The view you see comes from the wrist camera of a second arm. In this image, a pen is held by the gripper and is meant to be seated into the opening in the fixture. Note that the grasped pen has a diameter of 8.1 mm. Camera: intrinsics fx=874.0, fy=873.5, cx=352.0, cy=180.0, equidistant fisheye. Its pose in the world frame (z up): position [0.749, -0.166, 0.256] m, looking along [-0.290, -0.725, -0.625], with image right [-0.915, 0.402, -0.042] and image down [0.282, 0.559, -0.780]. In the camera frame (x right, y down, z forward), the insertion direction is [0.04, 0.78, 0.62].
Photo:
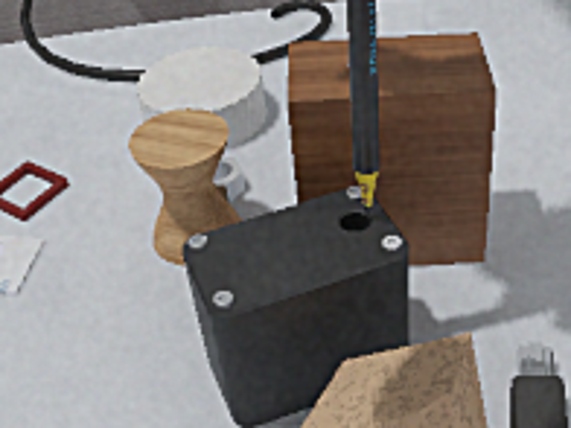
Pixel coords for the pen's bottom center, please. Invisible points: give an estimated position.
(368, 216)
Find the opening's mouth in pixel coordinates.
(355, 220)
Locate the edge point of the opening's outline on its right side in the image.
(369, 219)
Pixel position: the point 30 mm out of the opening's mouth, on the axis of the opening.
(350, 142)
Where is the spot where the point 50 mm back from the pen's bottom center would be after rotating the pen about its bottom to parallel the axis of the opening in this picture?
(362, 79)
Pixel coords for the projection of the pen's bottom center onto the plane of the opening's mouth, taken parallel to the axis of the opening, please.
(368, 219)
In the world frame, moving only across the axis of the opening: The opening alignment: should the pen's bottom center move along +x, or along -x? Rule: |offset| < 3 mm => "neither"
+x
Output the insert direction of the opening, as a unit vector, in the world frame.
[0.00, 0.00, -1.00]
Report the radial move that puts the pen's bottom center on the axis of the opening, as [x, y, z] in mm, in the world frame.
[3.9, -1.3, 0.0]
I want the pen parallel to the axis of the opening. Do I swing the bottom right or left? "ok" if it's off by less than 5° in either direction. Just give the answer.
ok
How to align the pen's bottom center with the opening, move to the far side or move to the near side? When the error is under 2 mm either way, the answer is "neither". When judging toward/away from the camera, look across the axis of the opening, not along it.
neither
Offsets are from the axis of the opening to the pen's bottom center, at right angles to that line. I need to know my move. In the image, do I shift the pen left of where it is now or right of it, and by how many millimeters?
Left of it, 4.1 mm
